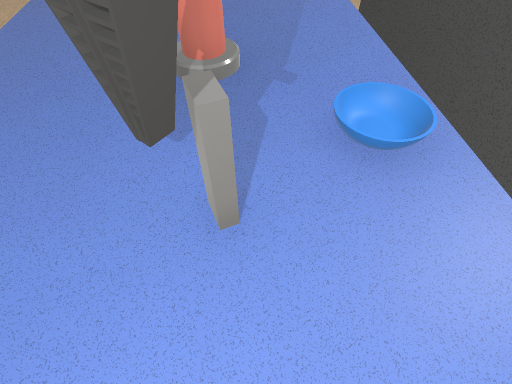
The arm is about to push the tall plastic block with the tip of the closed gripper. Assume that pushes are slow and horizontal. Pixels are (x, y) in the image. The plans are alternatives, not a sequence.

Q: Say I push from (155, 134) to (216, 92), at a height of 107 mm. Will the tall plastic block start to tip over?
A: Yes.

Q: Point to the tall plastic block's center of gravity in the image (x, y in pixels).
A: (216, 163)

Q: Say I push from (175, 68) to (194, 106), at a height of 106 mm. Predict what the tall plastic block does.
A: It starts to tip over.
